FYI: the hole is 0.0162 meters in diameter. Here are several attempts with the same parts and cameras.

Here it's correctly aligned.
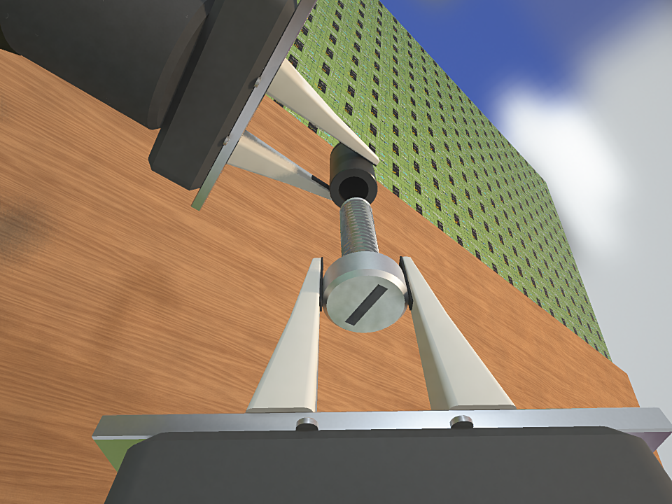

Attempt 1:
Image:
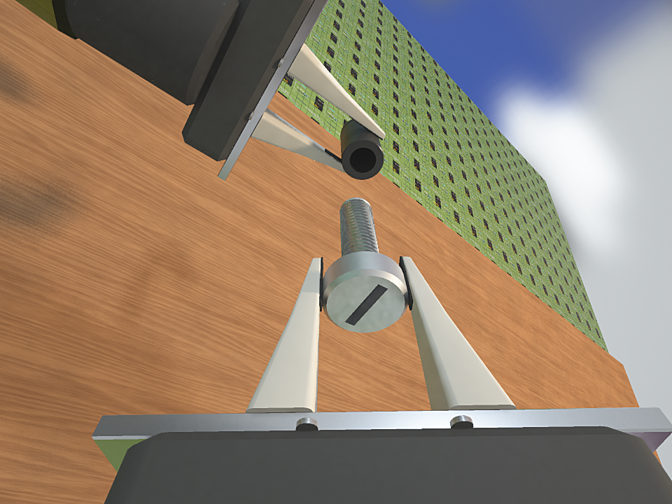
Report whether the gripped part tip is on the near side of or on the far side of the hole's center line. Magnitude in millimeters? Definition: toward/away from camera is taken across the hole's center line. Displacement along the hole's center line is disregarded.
1 mm to the far side
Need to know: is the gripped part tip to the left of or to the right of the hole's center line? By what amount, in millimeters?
8 mm left
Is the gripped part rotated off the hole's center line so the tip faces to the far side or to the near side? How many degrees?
0°
